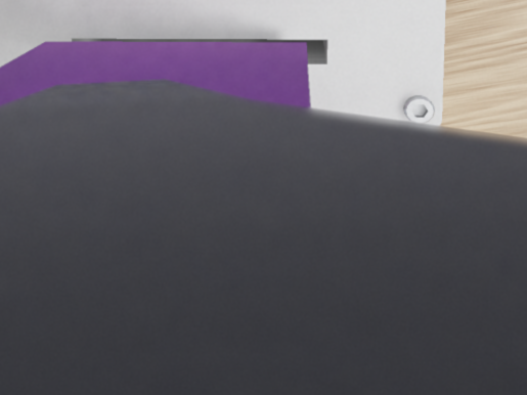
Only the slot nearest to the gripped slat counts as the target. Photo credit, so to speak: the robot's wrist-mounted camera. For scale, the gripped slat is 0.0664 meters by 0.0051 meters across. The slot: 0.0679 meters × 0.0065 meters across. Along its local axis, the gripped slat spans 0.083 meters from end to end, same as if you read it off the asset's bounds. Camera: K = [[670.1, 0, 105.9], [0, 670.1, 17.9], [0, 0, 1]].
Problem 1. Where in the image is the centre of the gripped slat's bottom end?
[169, 51]
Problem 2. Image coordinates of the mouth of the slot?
[193, 50]
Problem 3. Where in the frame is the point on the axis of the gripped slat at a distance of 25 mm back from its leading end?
[148, 76]
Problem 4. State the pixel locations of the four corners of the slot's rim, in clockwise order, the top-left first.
[71, 38], [327, 39], [327, 64], [72, 61]
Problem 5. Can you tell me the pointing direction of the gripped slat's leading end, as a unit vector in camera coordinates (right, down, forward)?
[0.27, -0.17, 0.95]
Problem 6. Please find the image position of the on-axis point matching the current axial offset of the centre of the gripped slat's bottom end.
[187, 59]
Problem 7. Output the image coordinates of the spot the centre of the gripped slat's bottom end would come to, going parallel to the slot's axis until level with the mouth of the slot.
[176, 43]
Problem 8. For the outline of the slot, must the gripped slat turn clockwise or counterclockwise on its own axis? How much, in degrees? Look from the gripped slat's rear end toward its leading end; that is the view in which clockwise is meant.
0 deg
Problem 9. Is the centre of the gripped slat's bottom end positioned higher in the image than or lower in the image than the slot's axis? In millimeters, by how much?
Higher, 1.7 mm
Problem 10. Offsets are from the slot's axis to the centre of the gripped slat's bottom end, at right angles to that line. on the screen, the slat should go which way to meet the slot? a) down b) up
a
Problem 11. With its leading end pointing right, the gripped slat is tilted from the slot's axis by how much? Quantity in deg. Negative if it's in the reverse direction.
0
